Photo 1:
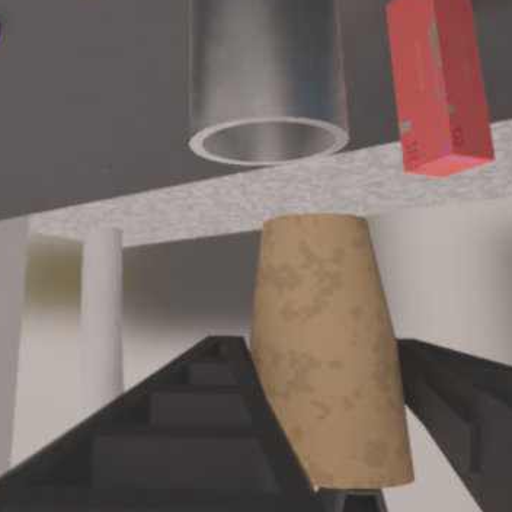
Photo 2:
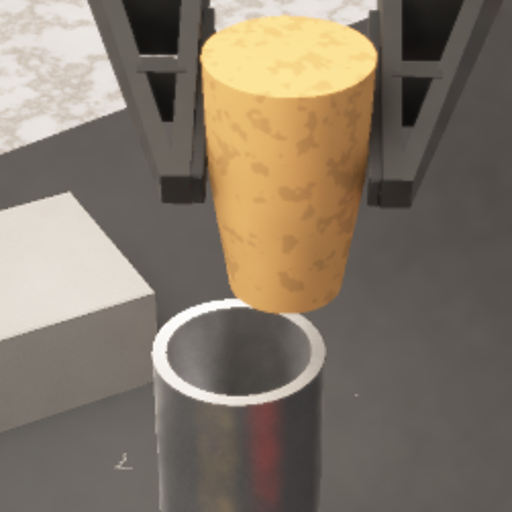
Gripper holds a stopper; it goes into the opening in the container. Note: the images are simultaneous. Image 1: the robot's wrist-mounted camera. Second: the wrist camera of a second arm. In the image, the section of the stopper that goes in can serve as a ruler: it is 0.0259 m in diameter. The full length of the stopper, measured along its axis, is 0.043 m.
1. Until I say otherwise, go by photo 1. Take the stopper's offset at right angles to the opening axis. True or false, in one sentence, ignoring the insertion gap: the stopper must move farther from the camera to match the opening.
False, it must not move farther from the camera.

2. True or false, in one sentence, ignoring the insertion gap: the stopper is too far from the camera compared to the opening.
True, it is too far from the camera.

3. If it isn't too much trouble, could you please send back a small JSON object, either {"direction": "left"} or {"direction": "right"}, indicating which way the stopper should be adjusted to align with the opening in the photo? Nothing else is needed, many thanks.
{"direction": "left"}
